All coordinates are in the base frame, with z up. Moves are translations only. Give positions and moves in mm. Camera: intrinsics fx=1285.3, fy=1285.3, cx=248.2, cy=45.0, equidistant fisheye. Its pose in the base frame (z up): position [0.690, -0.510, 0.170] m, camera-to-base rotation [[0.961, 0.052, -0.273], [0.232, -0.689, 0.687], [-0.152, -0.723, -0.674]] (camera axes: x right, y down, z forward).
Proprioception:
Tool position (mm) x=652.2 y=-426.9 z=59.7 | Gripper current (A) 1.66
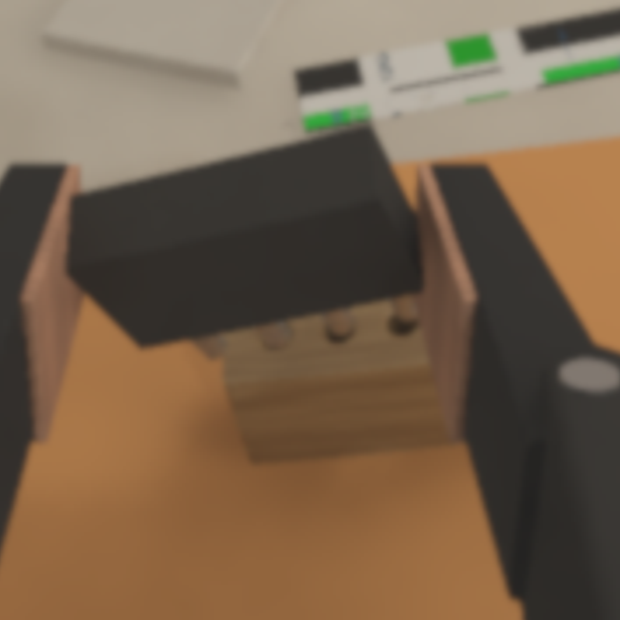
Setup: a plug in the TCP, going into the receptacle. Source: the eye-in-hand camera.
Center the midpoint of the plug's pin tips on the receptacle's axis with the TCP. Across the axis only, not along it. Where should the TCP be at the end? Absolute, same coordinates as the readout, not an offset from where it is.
x=657.3 y=-419.7 z=59.7
